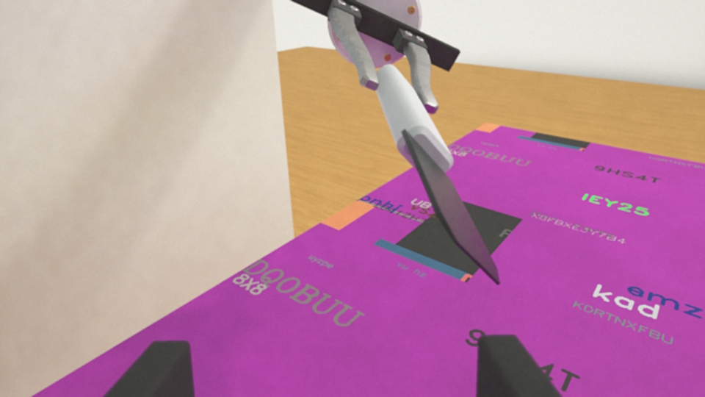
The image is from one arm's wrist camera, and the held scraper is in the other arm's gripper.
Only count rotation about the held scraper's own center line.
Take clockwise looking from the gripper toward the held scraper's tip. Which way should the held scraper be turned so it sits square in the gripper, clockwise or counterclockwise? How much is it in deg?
clockwise, 25°
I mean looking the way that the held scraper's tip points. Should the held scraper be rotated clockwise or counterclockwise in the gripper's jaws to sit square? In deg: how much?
clockwise, 25°
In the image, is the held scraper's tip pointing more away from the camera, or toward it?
toward
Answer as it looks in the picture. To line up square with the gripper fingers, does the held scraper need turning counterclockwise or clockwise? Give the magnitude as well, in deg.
counterclockwise, 25°
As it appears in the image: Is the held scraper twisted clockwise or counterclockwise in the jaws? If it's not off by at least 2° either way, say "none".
clockwise
